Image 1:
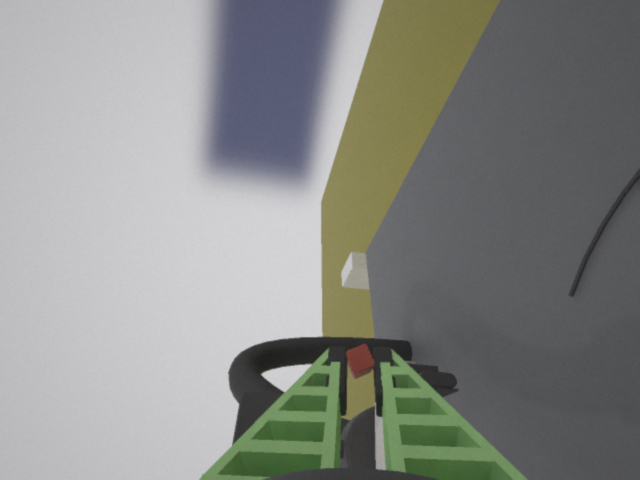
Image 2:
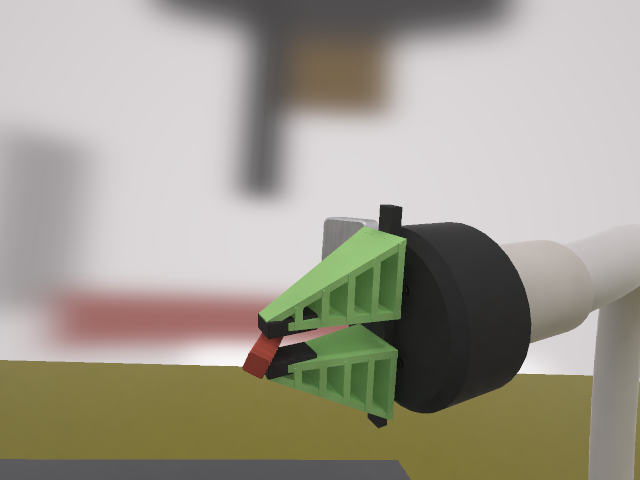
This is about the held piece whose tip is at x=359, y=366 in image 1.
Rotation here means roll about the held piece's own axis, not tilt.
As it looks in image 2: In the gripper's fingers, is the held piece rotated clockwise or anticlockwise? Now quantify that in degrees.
23.1° clockwise

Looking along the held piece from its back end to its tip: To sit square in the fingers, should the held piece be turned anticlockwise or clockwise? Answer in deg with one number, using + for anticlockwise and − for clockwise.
-23.1
